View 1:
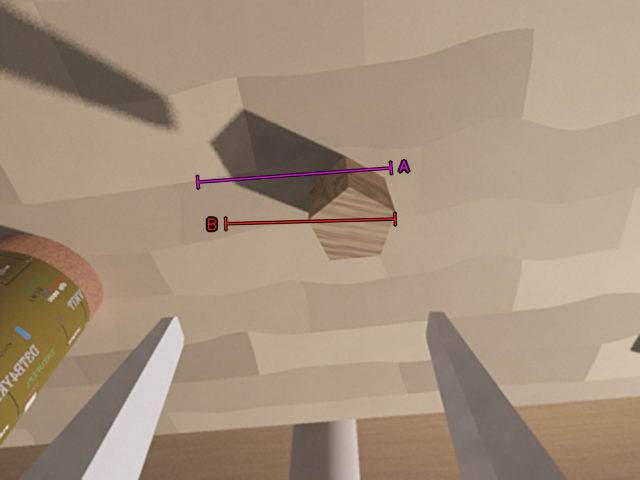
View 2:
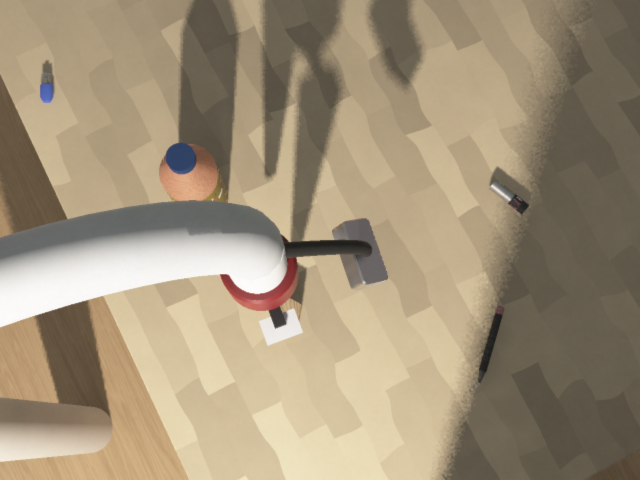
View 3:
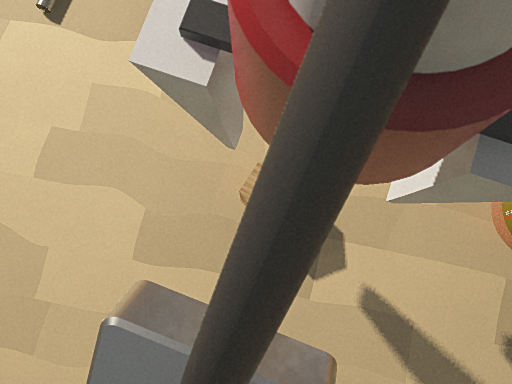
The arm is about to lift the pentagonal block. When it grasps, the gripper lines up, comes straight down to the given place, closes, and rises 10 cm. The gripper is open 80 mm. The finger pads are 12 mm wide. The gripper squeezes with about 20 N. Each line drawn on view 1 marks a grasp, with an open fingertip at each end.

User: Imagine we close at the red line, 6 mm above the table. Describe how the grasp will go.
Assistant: It's held firmly, and lifts cleanly.
